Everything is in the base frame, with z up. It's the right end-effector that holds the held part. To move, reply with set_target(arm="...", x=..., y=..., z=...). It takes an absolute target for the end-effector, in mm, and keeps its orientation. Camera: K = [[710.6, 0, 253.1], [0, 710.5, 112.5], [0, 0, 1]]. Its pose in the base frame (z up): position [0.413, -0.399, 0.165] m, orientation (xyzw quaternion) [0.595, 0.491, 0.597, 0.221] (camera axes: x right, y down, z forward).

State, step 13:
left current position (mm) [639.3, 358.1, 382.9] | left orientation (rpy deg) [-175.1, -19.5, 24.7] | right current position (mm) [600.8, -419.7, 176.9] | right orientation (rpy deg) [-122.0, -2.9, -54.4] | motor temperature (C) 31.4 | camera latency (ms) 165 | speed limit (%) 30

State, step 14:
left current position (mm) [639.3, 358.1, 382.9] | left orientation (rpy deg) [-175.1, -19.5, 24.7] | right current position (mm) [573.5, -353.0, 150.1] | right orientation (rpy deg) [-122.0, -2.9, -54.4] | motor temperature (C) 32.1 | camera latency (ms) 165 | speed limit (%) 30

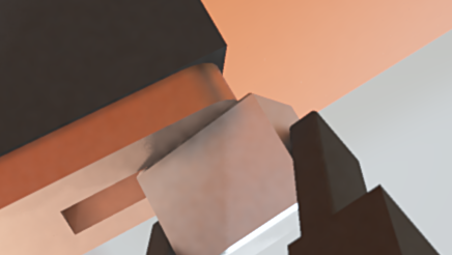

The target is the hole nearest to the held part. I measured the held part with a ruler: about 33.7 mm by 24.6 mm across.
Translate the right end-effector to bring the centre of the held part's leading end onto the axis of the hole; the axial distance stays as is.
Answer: set_target(arm="right", x=585.8, y=-373.7, z=151.0)
